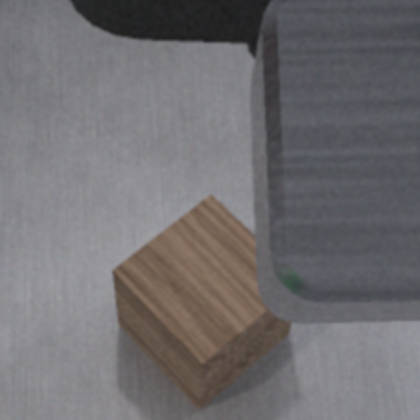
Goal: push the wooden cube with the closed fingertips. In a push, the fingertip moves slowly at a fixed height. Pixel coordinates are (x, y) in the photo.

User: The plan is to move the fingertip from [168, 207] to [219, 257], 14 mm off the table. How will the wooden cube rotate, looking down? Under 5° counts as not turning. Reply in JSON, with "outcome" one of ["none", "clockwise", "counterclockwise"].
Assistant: {"outcome": "clockwise"}
